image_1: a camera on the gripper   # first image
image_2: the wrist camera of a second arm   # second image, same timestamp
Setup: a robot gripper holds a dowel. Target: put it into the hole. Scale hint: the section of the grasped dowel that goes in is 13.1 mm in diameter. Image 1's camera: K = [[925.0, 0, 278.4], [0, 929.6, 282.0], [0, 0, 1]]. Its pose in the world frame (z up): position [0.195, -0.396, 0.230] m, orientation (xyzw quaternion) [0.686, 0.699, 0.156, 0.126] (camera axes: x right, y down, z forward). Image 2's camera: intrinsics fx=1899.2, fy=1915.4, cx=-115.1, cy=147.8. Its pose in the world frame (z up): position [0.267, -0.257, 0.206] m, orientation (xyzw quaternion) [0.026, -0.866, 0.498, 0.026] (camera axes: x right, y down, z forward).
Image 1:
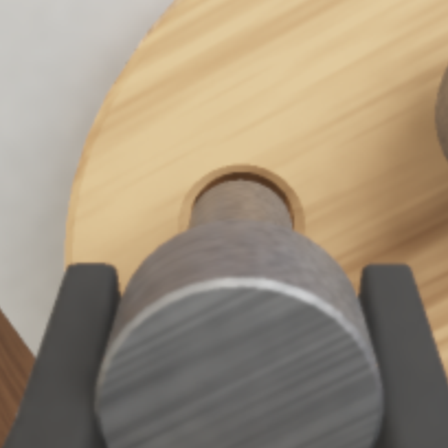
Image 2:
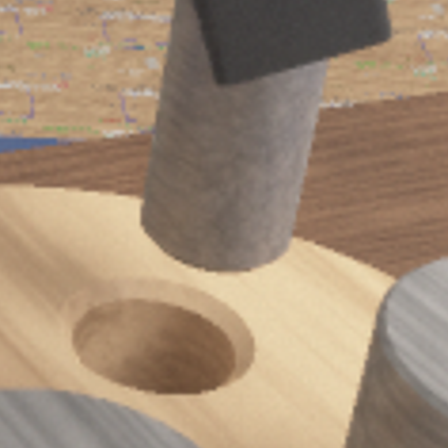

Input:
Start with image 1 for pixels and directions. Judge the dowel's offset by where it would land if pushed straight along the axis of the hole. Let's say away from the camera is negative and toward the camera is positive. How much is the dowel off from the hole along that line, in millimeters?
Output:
+3.5 mm

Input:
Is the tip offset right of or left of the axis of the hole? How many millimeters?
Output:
left, 0.2 mm

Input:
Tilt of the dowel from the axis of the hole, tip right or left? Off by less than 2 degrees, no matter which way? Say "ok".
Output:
ok
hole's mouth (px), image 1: [241, 226]
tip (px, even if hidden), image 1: [240, 226]
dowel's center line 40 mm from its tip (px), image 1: [240, 381]
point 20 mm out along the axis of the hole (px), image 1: [241, 283]
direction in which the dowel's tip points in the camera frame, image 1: [-0.04, -0.39, 0.92]
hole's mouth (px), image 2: [156, 333]
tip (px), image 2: [212, 239]
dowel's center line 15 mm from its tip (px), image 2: [241, 86]
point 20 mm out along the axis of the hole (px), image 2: [190, 138]
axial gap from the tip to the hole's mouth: 10.1 mm
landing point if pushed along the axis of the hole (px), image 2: [194, 334]
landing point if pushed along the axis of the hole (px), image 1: [240, 202]
